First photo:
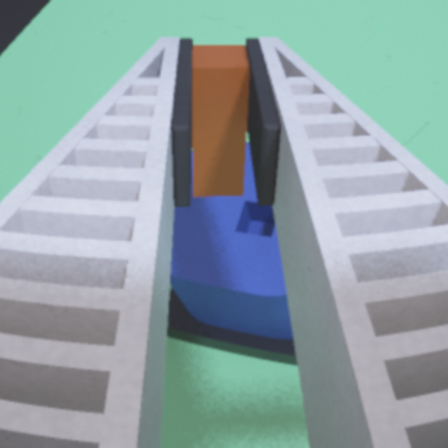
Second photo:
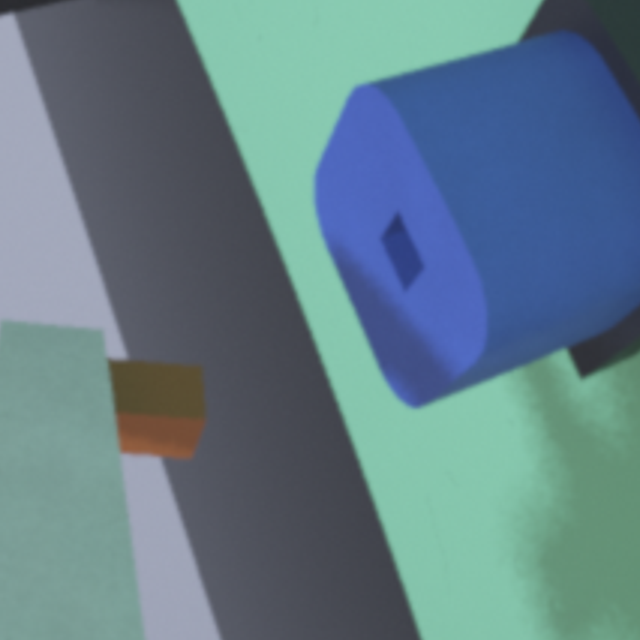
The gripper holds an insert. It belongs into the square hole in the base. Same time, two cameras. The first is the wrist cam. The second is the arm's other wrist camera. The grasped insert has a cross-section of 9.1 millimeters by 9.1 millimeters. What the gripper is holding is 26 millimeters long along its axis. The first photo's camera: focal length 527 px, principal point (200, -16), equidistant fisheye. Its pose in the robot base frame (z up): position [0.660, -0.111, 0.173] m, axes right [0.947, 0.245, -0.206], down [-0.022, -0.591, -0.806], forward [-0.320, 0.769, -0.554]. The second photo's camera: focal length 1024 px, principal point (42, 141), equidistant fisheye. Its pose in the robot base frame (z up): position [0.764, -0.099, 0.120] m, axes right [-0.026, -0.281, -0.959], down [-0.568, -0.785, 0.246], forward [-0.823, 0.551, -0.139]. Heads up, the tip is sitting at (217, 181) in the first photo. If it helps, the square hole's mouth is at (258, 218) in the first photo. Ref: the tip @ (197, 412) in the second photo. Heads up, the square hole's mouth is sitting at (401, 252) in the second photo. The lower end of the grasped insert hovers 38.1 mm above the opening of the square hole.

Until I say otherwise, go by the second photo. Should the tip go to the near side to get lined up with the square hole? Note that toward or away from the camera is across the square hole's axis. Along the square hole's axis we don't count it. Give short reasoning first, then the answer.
The second photo: tip at (197, 412), square hole at (401, 252)
The first photo: tip at (217, 181), square hole at (258, 218)
Let g be the gap along the axis, d the offset away from the second photo's camera, and s the offset downward in the second photo
s ≈ 12.6 mm
In the second photo it looks 32.4 mm out along the axis: 0.9 g + 0.43 d - 0.02 s = 32.4
In the first photo it looks -5.5 mm across the axis (right is positive): -0.74 d - 0.67 s = -5.5
Solving: g = 38.2 mm, d = -4.0 mm
Final answer: no

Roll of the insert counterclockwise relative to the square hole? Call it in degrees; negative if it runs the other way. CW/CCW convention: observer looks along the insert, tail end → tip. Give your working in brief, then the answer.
Across its tip, its midline runs from (195, 386) to (199, 439)
Matched to the square hole, that would run from (197, 381) to (196, 444)
So it's rolled about 20° counterclockwise
Final answer: 20

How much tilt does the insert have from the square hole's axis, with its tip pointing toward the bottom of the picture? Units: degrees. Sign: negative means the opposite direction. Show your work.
Tip at (197, 412)
10 mm back along its center line: (124, 407)
If it were straight, that would be at (126, 434)
The difference has a component of 26.9 px toward the top of the picture
At about 7.4 px/mm, that's 26.9 / 7.4 = 3.6 mm
Its tail end leans asin(3.6 / 10) = 21° that way, so its tip points toward the bottom of the picture
Final answer: 21

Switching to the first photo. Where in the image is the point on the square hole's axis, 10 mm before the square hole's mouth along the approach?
(252, 198)

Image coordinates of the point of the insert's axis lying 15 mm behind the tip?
(218, 113)

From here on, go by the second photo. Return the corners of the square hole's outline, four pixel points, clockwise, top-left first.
(398, 210), (425, 267), (405, 293), (380, 238)

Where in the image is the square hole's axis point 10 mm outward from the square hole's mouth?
(343, 271)

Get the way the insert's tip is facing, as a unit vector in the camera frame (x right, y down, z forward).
[0.99, 0.11, 0.03]

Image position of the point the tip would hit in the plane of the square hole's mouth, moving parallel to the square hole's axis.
(438, 329)

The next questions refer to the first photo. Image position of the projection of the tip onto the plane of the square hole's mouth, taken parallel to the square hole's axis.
(246, 263)

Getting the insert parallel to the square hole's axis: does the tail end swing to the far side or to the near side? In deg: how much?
16° to the near side

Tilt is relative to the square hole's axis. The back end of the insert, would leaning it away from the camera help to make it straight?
No

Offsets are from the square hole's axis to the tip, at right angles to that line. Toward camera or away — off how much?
11.7 mm toward the camera.
